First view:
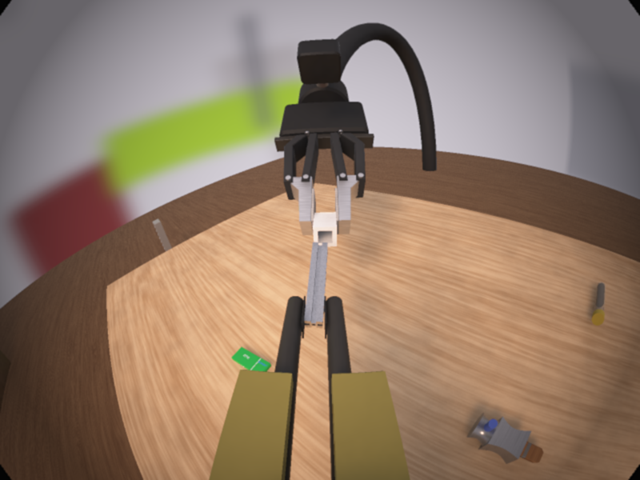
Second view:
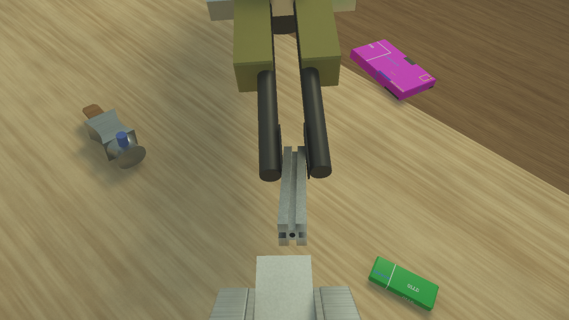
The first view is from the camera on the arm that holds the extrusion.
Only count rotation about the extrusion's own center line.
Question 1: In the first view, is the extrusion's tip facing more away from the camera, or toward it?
away

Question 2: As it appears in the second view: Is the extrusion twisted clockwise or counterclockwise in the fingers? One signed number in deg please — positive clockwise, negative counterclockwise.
+0.9

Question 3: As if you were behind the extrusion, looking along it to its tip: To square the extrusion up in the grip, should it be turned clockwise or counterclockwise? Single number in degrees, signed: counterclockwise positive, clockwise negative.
-0.9
